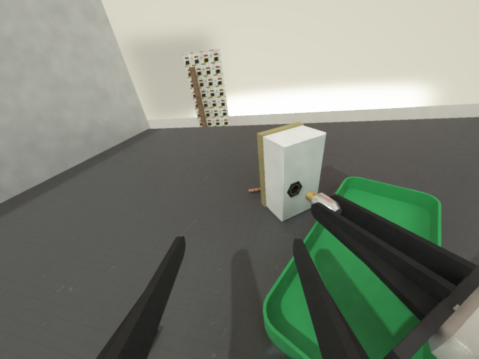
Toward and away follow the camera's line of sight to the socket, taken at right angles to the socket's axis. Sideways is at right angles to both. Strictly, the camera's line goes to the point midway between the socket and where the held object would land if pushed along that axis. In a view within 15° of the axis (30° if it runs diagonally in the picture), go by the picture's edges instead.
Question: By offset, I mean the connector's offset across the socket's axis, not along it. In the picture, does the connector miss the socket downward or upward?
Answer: It misses upward in the picture.
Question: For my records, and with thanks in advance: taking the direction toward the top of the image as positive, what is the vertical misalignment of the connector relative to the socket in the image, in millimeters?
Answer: +4.7 mm
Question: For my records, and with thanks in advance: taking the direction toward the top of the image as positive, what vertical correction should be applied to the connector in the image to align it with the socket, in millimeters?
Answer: -4.7 mm
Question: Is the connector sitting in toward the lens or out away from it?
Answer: in
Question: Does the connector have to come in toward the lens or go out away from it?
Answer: out
